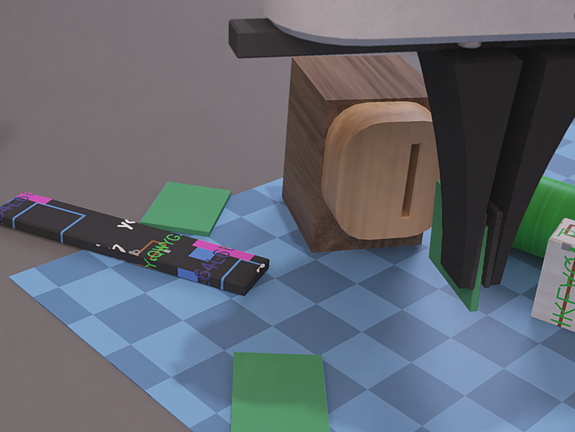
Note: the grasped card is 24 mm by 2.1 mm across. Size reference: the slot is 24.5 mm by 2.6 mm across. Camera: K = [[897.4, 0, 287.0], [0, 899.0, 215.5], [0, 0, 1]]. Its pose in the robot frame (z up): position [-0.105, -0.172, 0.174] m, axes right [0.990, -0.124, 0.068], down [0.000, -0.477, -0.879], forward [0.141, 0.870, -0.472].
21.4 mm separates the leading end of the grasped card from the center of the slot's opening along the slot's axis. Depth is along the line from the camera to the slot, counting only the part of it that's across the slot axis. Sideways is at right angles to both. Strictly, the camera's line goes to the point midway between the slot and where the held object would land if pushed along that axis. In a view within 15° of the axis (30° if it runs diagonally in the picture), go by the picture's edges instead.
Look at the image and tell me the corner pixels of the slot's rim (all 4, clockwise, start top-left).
(412, 145), (420, 144), (409, 217), (402, 217)
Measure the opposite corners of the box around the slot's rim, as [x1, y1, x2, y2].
[402, 144, 420, 217]
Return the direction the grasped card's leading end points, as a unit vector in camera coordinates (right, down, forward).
[-0.20, -0.40, 0.89]
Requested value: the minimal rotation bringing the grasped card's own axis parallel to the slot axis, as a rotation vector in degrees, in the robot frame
[5, 1, 3]
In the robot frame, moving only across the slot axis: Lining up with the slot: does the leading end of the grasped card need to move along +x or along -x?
+x
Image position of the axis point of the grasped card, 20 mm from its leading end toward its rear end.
(461, 249)
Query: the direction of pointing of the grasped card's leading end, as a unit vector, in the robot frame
[-0.07, 0.99, -0.08]
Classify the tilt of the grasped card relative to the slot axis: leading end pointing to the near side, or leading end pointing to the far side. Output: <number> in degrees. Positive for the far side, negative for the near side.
+6
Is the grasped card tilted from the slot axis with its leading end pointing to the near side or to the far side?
far side
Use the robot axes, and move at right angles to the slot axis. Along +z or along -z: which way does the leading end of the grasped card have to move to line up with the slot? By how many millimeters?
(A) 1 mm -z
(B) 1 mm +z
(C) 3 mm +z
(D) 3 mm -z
B
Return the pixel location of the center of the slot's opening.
(411, 182)
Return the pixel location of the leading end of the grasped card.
(435, 219)
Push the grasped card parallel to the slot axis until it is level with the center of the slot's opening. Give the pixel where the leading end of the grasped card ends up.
(408, 185)
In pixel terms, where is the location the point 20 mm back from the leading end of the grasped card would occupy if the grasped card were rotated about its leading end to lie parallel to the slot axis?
(464, 254)
